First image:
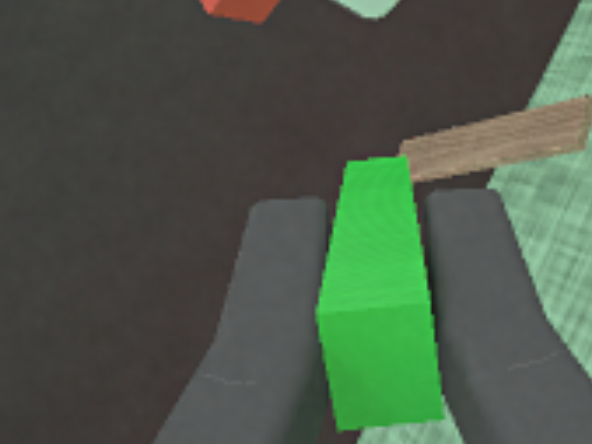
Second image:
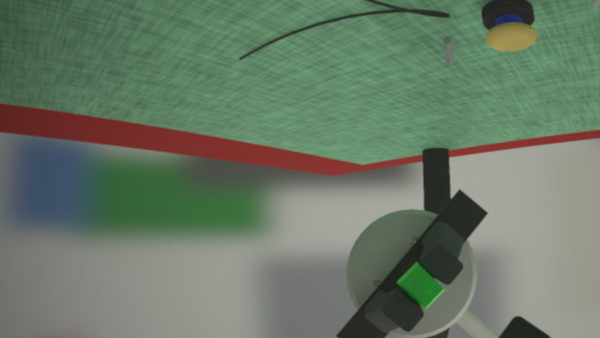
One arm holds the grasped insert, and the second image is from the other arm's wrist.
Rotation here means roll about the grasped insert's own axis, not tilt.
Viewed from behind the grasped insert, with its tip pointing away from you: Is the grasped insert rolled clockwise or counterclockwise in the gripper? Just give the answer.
Counterclockwise

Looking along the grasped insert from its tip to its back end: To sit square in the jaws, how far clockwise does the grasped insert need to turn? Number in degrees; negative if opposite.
-5

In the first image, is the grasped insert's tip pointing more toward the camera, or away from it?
Away
